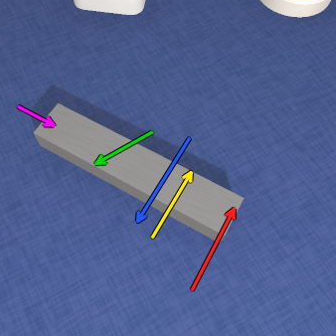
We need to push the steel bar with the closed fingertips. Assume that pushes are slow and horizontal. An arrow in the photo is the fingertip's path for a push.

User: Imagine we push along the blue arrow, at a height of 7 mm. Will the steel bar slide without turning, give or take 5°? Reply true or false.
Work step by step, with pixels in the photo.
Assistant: The push goes from (189, 138) to (137, 221).
In the photo, it goes mostly down.
The center of mass is at (135, 170).
The push's line passes right of the center of mass.
Pushing down, right of the center of mass, turns it clockwise.
Answer: false
